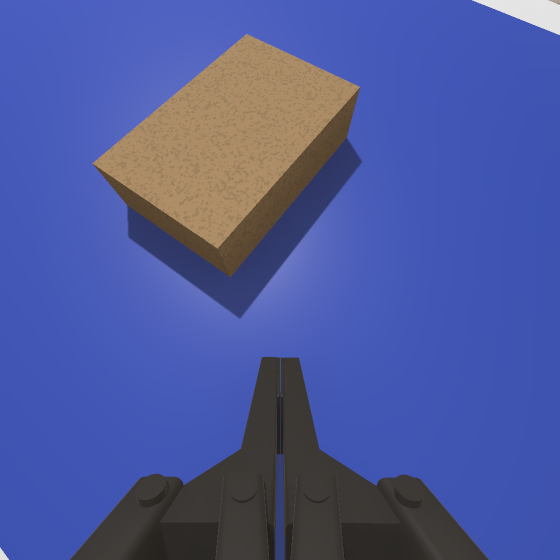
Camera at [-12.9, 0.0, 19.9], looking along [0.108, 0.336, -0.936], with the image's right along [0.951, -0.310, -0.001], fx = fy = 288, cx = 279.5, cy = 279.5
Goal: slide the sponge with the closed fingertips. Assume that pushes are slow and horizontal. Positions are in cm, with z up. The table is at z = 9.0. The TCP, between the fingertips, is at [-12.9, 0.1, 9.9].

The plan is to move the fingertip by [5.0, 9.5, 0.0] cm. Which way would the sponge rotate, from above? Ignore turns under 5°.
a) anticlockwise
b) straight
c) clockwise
a
